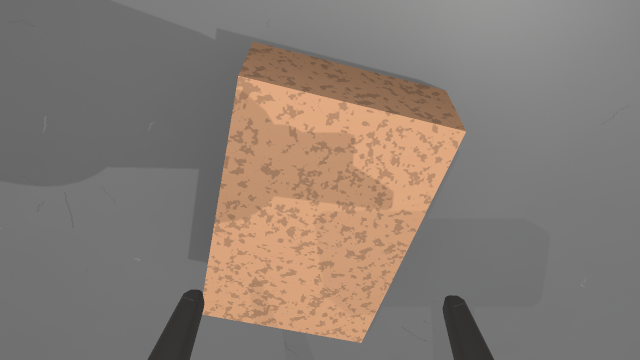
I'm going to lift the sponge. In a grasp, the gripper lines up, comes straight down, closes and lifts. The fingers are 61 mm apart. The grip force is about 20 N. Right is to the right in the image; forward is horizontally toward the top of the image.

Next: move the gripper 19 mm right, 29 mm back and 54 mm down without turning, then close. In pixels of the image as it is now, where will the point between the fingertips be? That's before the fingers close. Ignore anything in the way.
[373, 242]

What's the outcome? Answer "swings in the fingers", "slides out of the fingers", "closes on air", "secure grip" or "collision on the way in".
collision on the way in
